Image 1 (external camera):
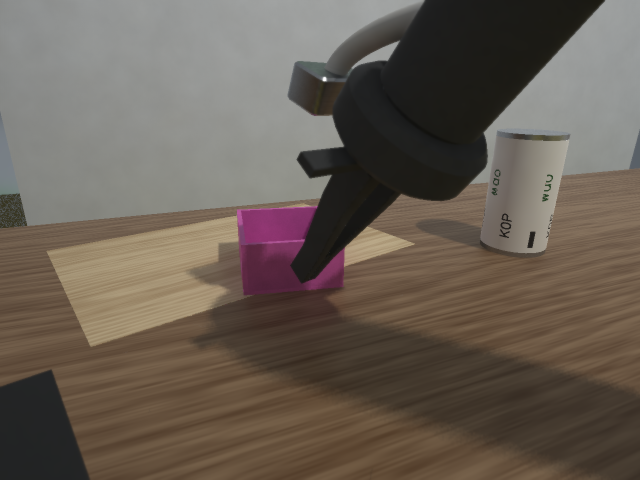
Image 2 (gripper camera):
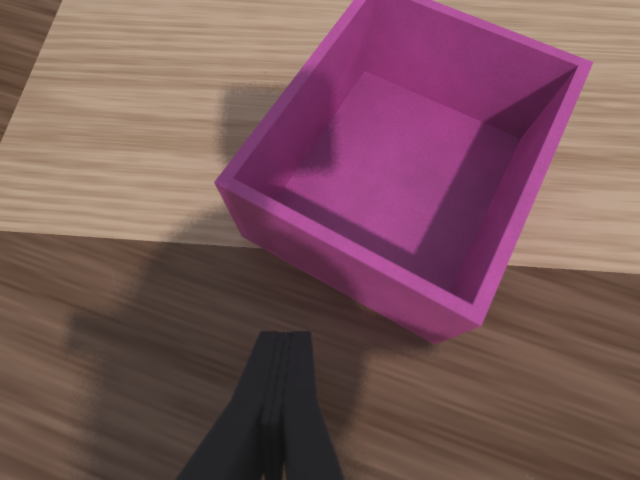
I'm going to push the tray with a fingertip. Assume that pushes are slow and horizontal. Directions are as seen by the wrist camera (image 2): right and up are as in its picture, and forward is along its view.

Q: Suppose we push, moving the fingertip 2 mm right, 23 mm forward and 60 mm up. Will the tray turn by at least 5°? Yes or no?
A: Yes

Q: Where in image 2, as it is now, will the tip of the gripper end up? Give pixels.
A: (298, 159)

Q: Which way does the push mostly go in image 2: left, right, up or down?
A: up

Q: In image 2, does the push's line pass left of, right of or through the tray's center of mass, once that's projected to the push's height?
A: Left of it
